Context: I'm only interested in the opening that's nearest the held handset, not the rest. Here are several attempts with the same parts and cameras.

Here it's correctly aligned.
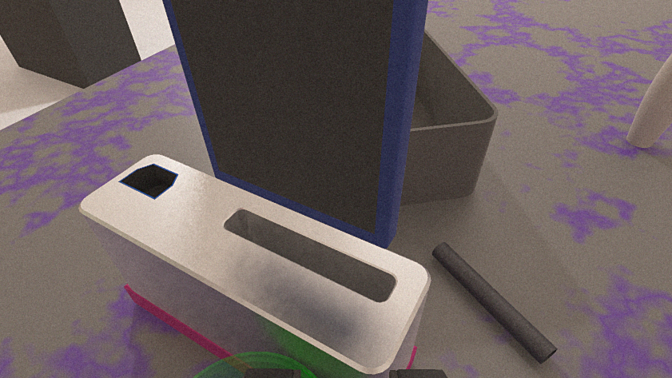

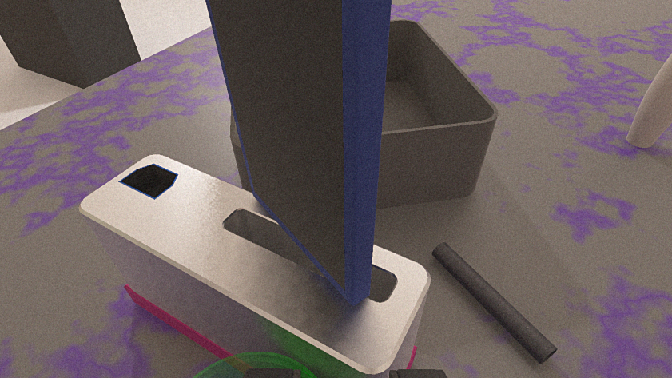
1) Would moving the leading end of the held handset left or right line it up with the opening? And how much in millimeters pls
left, 0.8 mm
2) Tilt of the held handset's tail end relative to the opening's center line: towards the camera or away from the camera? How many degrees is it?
towards, 2°
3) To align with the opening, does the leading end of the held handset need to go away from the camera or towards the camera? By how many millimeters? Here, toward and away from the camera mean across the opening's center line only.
towards, 4.0 mm
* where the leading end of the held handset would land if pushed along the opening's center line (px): (304, 240)

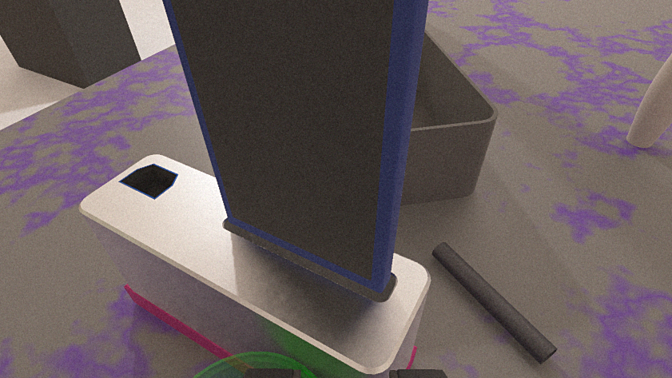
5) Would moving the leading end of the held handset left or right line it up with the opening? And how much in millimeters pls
left, 0.1 mm
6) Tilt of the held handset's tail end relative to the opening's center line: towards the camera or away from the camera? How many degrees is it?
0°
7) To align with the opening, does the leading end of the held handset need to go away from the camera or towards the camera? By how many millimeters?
away, 0.1 mm
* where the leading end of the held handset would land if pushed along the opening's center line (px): (303, 249)

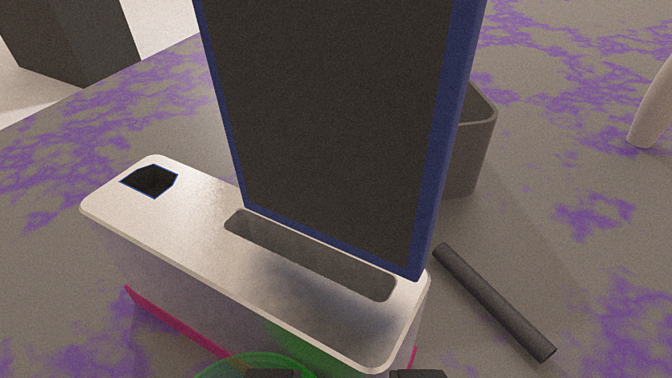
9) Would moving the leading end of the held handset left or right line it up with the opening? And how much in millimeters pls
left, 8.4 mm
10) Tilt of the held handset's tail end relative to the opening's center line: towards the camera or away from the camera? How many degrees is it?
0°
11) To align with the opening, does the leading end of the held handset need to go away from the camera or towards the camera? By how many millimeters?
away, 5.4 mm
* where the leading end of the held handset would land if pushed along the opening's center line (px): (328, 259)

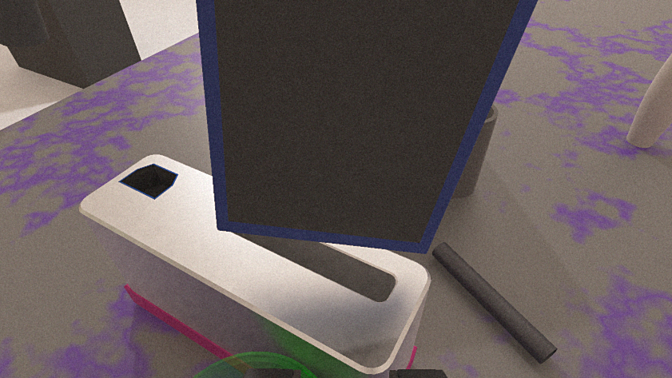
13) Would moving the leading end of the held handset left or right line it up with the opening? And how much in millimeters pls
left, 7.0 mm
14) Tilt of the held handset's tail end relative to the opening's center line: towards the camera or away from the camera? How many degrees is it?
away, 2°
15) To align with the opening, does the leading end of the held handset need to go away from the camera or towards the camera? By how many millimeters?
away, 9.2 mm
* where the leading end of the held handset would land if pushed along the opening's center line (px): (325, 269)

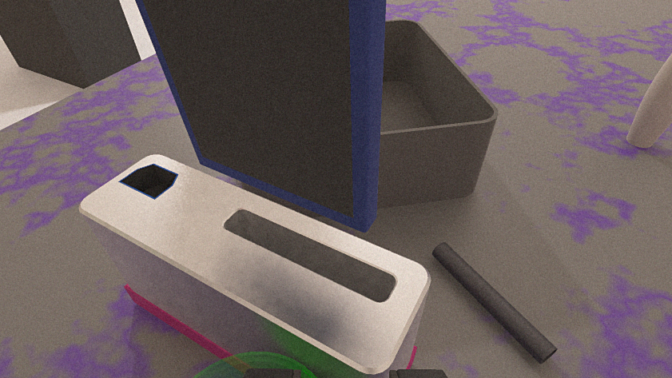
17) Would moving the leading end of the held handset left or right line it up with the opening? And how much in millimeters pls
right, 4.7 mm
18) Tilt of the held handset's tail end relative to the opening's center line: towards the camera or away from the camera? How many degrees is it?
towards, 3°
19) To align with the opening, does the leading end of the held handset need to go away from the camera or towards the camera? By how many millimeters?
towards, 4.1 mm
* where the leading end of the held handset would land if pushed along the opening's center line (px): (289, 242)

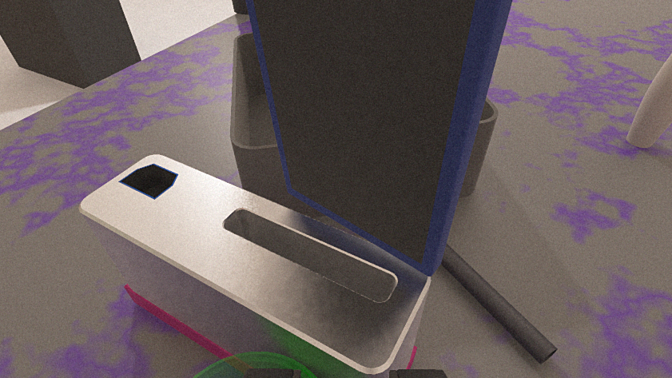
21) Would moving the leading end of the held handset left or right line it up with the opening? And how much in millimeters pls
left, 19.4 mm
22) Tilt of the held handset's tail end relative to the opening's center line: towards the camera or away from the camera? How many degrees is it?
towards, 5°
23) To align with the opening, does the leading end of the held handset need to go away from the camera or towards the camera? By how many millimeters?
towards, 7.7 mm
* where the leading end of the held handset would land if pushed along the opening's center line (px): (357, 231)
